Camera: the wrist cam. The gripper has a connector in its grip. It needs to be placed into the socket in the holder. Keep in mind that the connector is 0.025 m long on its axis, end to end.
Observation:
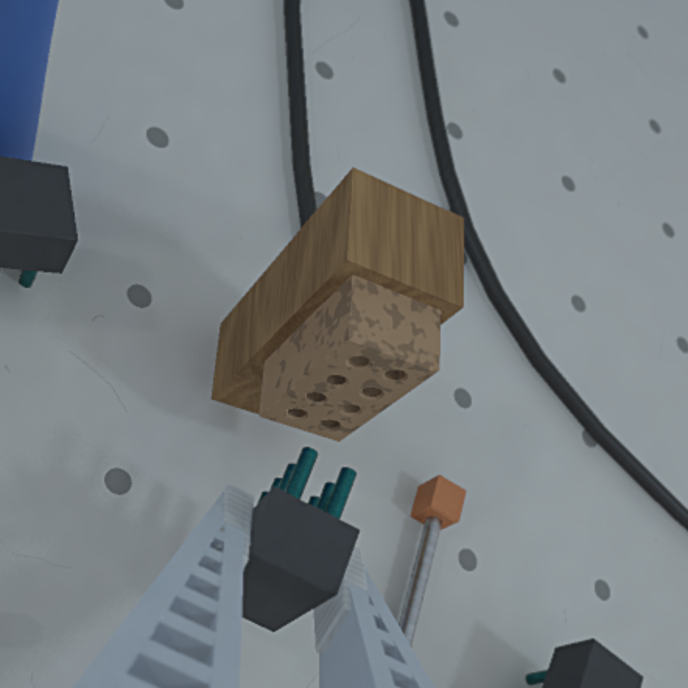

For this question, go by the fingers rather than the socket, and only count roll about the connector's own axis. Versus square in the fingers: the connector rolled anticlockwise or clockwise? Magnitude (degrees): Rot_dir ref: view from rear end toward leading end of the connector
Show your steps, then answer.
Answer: Across its leading end, its midline runs from (281, 471) to (331, 496)
Square in the fingers, that would run from (281, 471) to (331, 496)
So it's rolled about 0°
So: 0 degrees
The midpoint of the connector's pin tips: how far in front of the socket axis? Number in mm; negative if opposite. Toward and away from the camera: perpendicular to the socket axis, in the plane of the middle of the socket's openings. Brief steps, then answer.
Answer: Leading end at (306, 484), socket at (343, 396)
Gap along the axis ≈ 18.2 mm
Pushed straight in, it lands at (313, 401)
Its miss has a component of 6.9 px away from the viewer
Scale that way ≈ 2.5 px/mm
Offset = 6.9 / 2.5 = 2.8 mm
So: -2.8
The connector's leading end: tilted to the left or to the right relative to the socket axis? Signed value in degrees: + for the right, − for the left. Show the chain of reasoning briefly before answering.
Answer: Leading end at (306, 484)
20 mm back along its center line: (270, 574)
If it were straight, that would be at (299, 582)
The difference has a component of 28.8 px to the left
At about 5.42 px/mm, that's 28.8 / 5.42 = 5.3 mm
Its rear end leans asin(5.3 / 20) = 15° that way, so its leading end points to the right
So: 15
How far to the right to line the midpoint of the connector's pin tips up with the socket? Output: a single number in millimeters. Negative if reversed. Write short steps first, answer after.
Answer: Leading end at (306, 484), socket at (343, 396)
Gap along the axis ≈ 18.2 mm
Pushed straight in, it lands at (313, 401)
Its miss has a component of 30.2 px to the left
Scale that way ≈ 5.04 px/mm
Offset = 30.2 / 5.04 = 6.0 mm
So: 6.0
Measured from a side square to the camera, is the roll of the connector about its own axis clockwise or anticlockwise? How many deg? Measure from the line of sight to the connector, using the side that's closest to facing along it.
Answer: clockwise, 11 degrees
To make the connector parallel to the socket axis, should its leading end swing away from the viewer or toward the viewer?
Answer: toward
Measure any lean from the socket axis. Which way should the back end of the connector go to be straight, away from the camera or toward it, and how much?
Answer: Away from the camera, 4 degrees.
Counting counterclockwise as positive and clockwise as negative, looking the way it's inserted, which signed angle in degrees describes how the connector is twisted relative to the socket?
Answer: 8°
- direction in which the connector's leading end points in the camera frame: [0.35, -0.85, 0.40]
